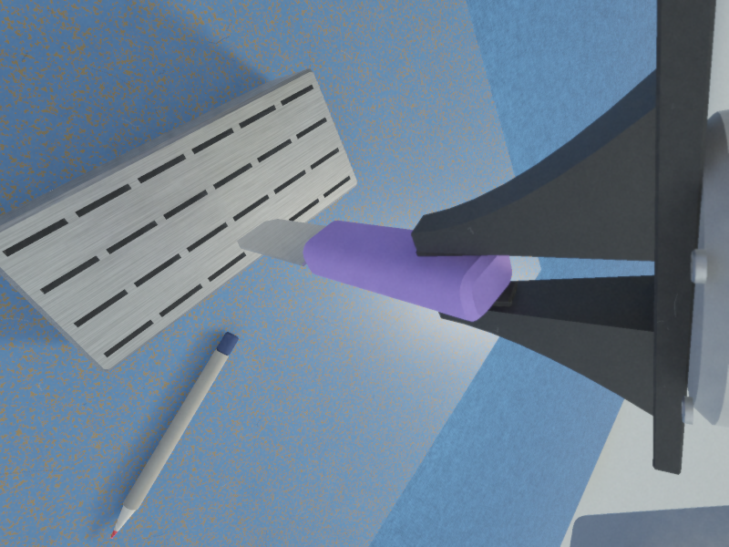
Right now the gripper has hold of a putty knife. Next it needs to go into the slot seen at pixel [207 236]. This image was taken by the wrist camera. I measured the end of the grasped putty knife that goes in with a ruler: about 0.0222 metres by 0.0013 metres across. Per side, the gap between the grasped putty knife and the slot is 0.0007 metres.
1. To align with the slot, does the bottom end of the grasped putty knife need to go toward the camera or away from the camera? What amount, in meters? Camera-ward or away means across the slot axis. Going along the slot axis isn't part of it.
toward, 0.0075 m
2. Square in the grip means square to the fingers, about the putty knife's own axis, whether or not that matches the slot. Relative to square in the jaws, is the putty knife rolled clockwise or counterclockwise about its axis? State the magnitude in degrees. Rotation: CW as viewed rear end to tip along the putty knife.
0°
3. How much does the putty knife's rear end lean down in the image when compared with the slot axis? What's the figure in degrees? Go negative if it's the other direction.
0
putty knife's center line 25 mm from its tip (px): x=279, y=237
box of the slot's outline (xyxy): [186, 221, 228, 252]
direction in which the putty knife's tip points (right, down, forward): [-0.67, -0.17, 0.72]
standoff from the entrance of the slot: 0.0284 m
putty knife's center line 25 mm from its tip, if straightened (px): x=279, y=237
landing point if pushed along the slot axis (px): x=225, y=226
